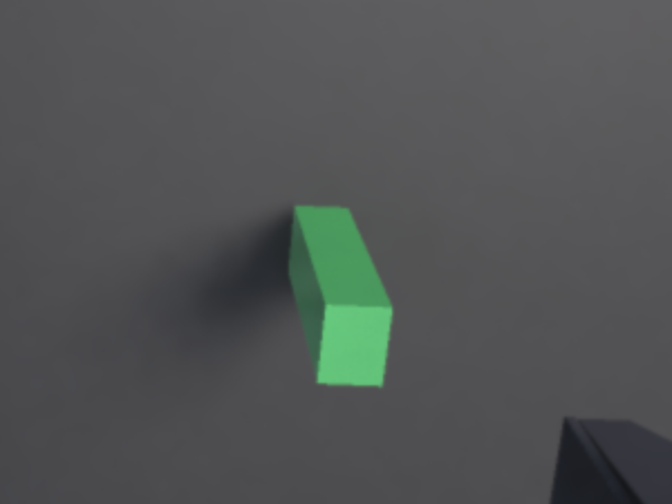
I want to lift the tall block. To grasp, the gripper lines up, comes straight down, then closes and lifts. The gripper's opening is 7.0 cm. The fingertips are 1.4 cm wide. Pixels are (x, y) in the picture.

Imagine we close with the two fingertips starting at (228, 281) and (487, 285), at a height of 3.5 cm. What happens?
It's held firmly, and lifts cleanly.
